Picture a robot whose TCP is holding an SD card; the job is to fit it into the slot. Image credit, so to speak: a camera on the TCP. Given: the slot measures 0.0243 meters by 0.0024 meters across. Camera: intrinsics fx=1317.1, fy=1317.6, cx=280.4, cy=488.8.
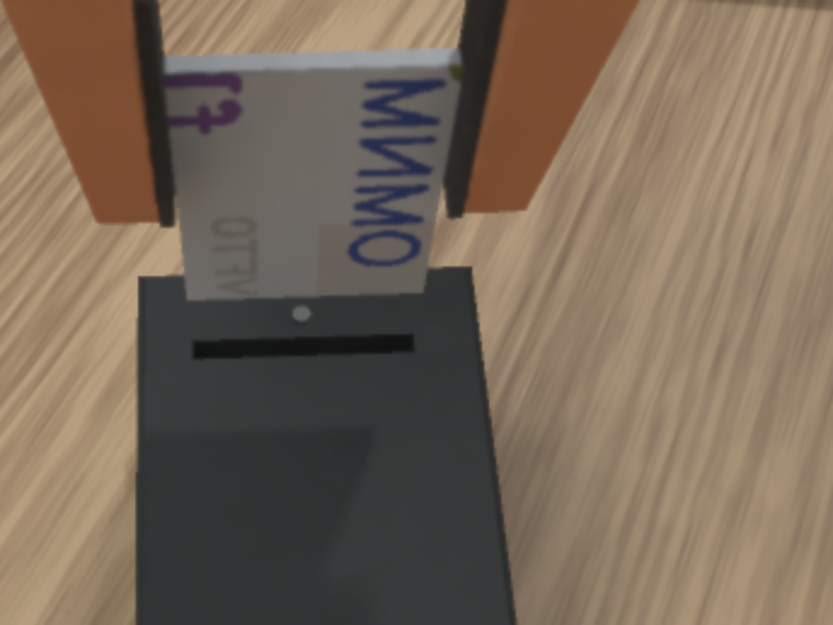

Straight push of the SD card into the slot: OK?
Yes. It's lined up and straight, so slide it straight in.
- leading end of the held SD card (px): (304, 289)
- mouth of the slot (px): (303, 346)
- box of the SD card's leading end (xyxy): [186, 276, 422, 301]
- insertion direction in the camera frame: [-0.01, 0.44, 0.90]
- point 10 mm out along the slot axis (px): (305, 294)
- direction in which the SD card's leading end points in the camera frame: [-0.01, 0.44, 0.90]
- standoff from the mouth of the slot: 10.7 mm
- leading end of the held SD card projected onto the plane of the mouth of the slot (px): (302, 345)
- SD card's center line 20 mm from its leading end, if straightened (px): (309, 159)
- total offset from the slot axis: 0.2 mm
